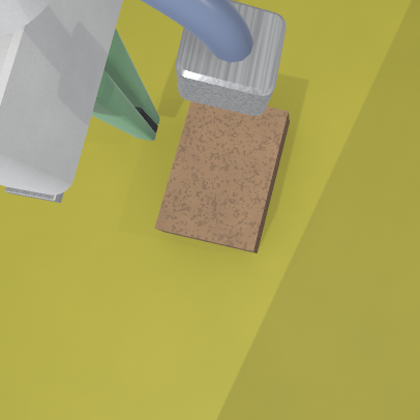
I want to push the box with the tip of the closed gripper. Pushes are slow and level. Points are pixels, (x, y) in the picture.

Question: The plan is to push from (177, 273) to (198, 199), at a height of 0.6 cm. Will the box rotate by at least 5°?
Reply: Yes
